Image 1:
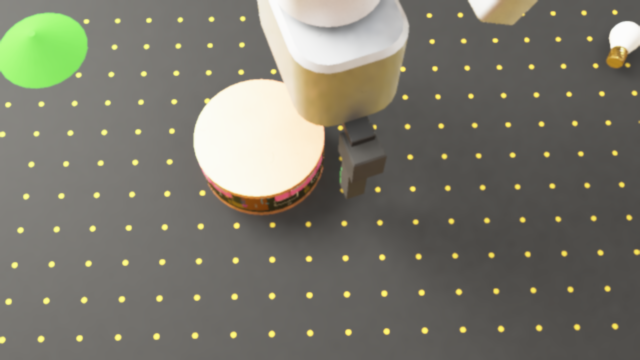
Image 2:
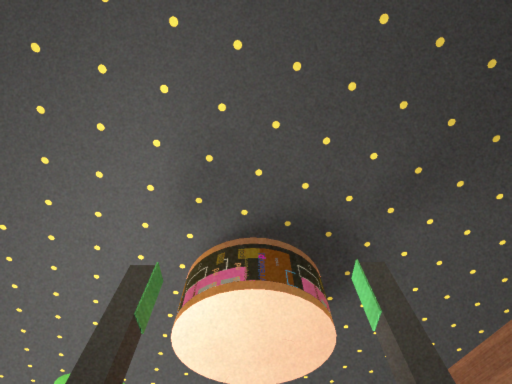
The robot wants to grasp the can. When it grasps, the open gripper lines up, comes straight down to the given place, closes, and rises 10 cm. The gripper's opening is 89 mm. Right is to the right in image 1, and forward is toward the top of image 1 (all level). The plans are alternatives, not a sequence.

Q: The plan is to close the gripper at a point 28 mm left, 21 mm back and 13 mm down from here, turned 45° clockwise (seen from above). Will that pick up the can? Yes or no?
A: Yes

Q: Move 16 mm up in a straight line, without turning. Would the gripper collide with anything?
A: No.
